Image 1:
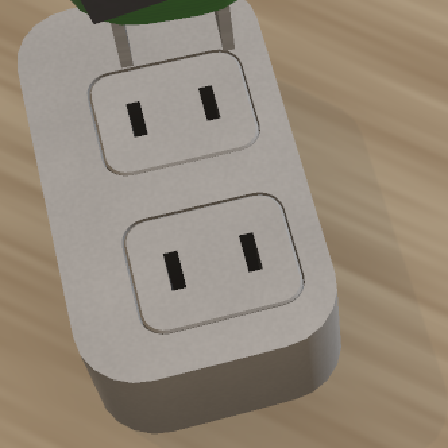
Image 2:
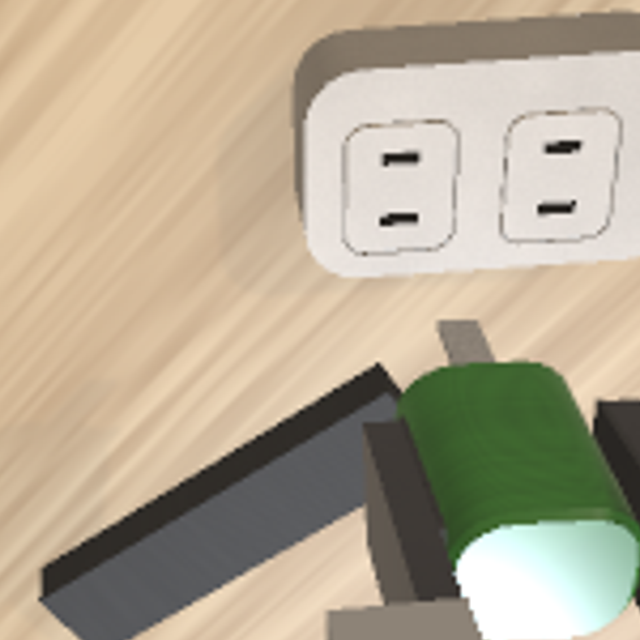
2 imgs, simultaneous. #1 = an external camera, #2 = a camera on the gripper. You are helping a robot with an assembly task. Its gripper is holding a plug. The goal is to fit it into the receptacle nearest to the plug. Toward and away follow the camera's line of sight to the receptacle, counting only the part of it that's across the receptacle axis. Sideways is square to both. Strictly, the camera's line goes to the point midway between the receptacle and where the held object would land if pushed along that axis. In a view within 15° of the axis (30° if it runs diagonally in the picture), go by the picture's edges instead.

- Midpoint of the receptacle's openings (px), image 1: (212, 261)
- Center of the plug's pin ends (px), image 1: (174, 41)
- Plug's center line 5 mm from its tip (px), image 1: (170, 14)
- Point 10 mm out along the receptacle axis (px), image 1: (205, 230)
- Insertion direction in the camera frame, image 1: [-0.05, 0.45, 0.89]
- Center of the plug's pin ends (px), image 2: (452, 357)
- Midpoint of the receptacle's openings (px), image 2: (400, 189)
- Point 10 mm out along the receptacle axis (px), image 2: (408, 212)
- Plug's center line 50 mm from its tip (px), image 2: (534, 559)
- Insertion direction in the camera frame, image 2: [-0.04, -0.58, 0.81]
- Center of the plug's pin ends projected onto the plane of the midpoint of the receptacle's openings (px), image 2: (394, 197)
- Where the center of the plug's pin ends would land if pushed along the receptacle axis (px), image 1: (224, 264)

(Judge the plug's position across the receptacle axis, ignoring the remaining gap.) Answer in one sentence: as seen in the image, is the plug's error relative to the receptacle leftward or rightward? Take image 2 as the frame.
Its error is leftward.

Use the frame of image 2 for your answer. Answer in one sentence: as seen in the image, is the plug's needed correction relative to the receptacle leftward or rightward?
Its needed correction is rightward.

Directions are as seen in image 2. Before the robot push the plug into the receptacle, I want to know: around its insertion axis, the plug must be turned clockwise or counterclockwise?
Counterclockwise

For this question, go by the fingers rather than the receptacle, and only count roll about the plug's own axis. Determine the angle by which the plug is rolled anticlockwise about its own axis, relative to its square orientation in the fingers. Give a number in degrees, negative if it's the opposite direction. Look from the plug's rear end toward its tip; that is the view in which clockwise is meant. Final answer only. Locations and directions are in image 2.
-4

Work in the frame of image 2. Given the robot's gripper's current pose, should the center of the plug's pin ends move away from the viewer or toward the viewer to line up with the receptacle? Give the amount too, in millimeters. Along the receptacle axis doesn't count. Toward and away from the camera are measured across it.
Toward, 1 mm

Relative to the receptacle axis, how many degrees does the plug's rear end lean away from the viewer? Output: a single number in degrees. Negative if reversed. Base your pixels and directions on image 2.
2

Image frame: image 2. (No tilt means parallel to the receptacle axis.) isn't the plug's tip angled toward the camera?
yes

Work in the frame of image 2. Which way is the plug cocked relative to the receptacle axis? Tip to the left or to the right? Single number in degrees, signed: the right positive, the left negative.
-1
